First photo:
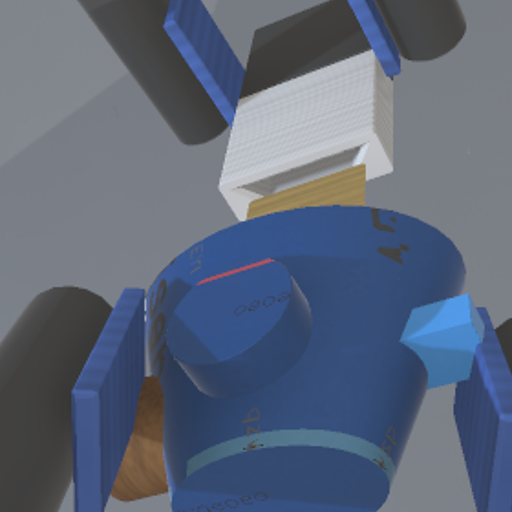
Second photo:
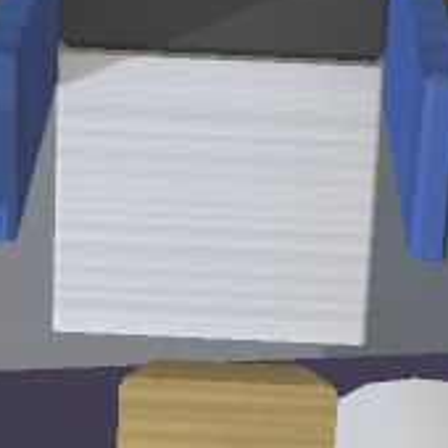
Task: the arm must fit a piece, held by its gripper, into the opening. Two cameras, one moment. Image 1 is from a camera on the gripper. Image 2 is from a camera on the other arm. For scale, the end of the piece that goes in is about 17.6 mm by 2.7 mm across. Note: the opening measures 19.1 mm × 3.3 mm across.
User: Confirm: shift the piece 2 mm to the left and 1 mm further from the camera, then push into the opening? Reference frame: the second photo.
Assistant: Yes. It's already straight, so go ahead.

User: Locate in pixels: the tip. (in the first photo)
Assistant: [310, 189]

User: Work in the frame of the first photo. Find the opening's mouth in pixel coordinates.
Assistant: [304, 178]

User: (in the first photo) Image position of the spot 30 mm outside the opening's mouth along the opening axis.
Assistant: [287, 330]

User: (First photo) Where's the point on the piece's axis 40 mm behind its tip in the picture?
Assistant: [286, 420]

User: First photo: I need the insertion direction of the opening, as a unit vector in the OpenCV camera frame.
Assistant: [0.07, -0.62, 0.78]

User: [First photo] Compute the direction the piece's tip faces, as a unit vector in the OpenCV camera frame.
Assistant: [0.07, -0.62, 0.78]

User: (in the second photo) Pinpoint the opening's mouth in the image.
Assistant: [209, 311]

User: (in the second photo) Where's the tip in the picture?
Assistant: [229, 372]

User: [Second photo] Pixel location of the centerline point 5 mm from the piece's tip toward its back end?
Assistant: [226, 426]

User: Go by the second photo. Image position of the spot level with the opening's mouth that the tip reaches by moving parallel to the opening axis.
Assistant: [232, 320]

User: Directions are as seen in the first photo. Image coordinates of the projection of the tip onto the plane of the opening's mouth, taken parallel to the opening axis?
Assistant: [312, 169]
